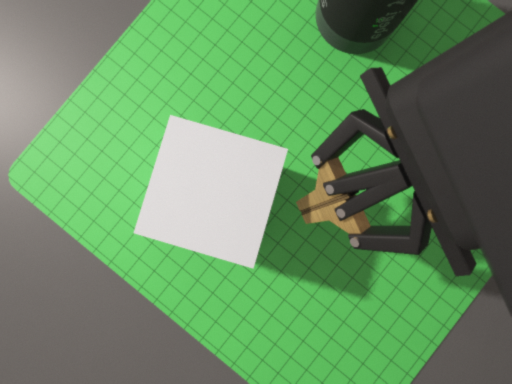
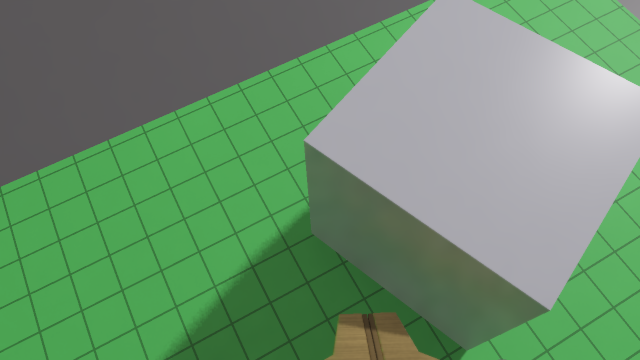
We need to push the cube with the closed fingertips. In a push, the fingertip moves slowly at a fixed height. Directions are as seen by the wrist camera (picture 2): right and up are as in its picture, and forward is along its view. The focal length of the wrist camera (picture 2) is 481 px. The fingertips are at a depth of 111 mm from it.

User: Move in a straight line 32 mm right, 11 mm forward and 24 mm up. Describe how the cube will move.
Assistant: It slides, and turns counterclockwise by about 25° (seen from above).
